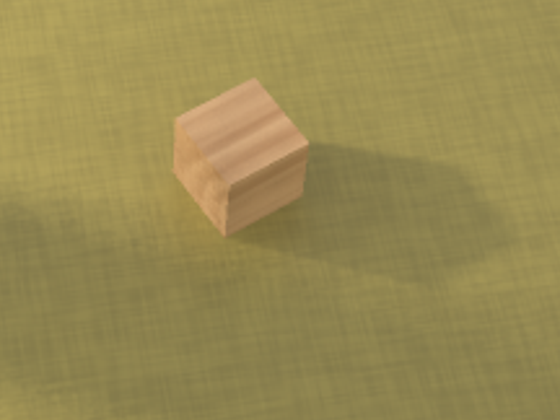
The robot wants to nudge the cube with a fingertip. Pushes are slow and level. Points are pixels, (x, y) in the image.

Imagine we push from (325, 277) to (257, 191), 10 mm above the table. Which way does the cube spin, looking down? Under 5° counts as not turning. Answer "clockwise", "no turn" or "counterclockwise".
no turn
